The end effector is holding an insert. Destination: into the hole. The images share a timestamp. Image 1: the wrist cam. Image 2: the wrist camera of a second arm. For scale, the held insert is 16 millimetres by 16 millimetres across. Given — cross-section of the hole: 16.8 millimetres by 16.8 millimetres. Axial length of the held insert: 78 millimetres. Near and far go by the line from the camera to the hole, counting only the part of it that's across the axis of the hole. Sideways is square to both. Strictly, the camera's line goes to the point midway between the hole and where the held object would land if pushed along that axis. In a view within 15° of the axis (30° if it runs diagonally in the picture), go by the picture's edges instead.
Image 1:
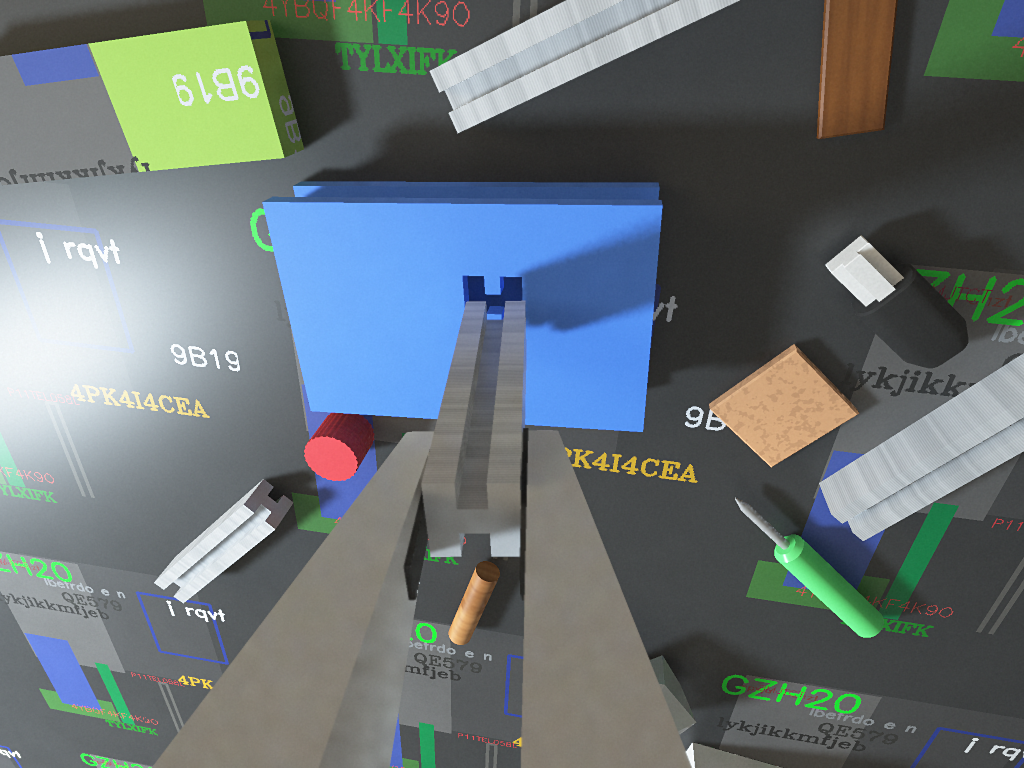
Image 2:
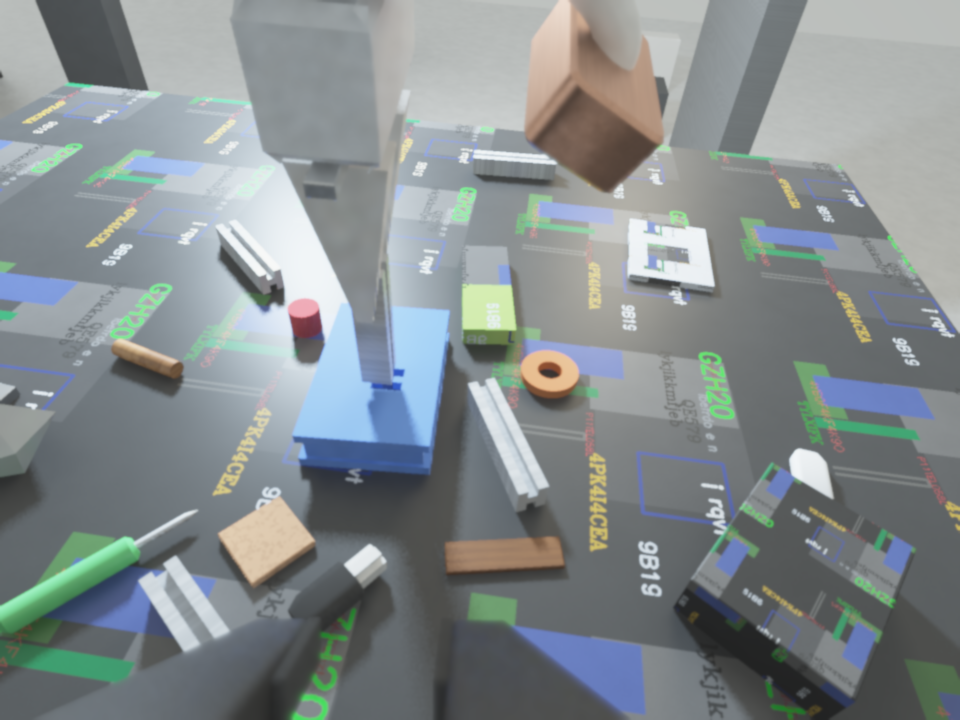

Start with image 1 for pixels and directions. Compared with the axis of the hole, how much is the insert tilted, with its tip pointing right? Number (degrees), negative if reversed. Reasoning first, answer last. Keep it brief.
Tip at [497, 328]
50 mm back along its center line: [484, 428]
If it were straight, that would be at [454, 432]
The difference has a component of 26.6 px right
At about 4.82 px/mm, that's 26.6 / 4.82 = 5.5 mm
Its tail end leans asin(5.5 / 50) = 6° that way, so its tip points left
So: -6
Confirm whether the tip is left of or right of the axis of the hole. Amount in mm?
Right, 3.6 mm
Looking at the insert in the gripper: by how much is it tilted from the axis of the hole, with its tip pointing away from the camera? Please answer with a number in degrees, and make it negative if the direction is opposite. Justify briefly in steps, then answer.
Tip at [497, 328]
50 mm back along its center line: [484, 428]
If it were straight, that would be at [454, 432]
The difference has a component of 14.0 px closer to the camera
At about 3.85 px/mm, that's 14.0 / 3.85 = 3.6 mm
Its tail end leans asin(3.6 / 50) = 4° that way, so its tip points farther from the camera
So: 4
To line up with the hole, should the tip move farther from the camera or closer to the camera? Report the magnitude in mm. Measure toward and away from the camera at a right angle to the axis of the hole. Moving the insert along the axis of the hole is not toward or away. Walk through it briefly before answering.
Image 1: tip at [497, 328], hole at [493, 304]
Image 2: tip at [379, 371], hole at [387, 378]
Let g be the gap along the axis, d the offset away from image 1's camera, and s the offset to the right in image 1
s ≈ 3.6 mm
In image 1 it looks 5.5 mm out along the axis: 0.44 g + 0.9 d - 0.02 s = 5.5
In image 2 it looks 4.2 mm out along the axis: 0.7 g + 0.43 d - 0.57 s = 4.2
Solving: g = 7.3 mm, d = 2.6 mm
So: Closer, 2.6 mm
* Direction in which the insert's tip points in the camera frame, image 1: [0.03, -0.48, 0.87]
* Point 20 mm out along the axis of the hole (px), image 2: [385, 352]
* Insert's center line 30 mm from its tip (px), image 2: [375, 335]
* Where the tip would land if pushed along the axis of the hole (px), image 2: [380, 380]
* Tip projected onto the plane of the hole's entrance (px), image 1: [501, 317]
